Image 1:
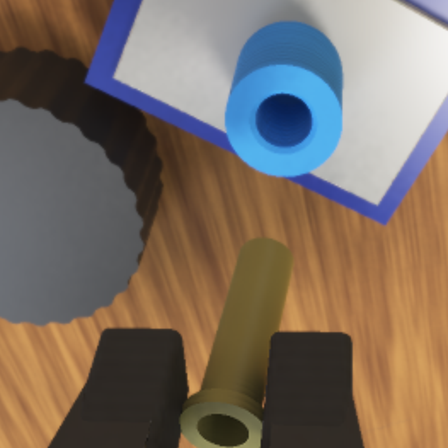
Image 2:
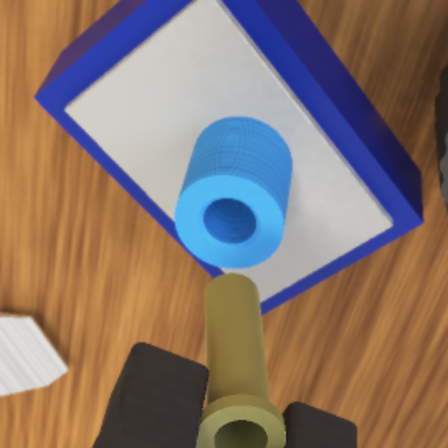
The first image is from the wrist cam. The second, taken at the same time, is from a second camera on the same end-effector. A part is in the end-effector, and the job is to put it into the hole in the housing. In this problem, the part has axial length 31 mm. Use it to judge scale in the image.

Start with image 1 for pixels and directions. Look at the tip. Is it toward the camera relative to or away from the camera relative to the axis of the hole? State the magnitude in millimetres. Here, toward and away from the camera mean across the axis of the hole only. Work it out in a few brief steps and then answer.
Image 1: tip at [266, 259], hole at [283, 123]
Image 2: tip at [231, 296], hole at [229, 224]
Let g be the gap along the axis, d the offset away from image 1's camera, and s the offset to the right in image 1
s ≈ 0.0 mm
In image 1 it looks 18.6 mm out along the axis: 0.41 g + 0.91 d = 18.6
In image 2 it looks 9.8 mm out along the axis: 0.57 g - 0.78 d - 0.27 s = 9.8
Solving: g = 27.9 mm, d = 7.9 mm
Final answer: away, 7.9 mm
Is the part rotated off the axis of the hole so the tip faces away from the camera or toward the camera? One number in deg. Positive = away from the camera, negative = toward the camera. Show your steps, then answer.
Tip at [266, 259]
30 mm back along its center line: [224, 426]
If it were straight, that would be at [248, 400]
The difference has a component of 31.6 px away from the camera
At about 6.31 px/mm, that's 31.6 / 6.31 = 5.0 mm
Its tail end leans asin(5.0 / 30) = 10° that way, so its tip points toward the camera
Final answer: -10
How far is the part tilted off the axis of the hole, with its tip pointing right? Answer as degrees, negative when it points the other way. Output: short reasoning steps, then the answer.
Tip at [266, 259]
30 mm back along its center line: [224, 426]
If it were straight, that would be at [248, 400]
The difference has a component of 21.5 px left
At about 8.6 px/mm, that's 21.5 / 8.6 = 2.5 mm
Its tail end leans asin(2.5 / 30) = 5° that way, so its tip points right
Final answer: 5
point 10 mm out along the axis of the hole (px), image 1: [280, 151]
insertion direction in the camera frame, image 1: [0.03, -0.63, 0.77]
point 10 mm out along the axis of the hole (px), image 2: [221, 258]
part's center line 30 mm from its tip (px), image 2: [240, 436]
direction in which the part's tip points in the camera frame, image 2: [-0.11, -0.65, 0.75]
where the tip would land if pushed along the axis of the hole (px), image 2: [252, 191]
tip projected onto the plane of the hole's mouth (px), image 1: [278, 167]
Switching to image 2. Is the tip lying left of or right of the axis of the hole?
right
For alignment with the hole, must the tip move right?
no
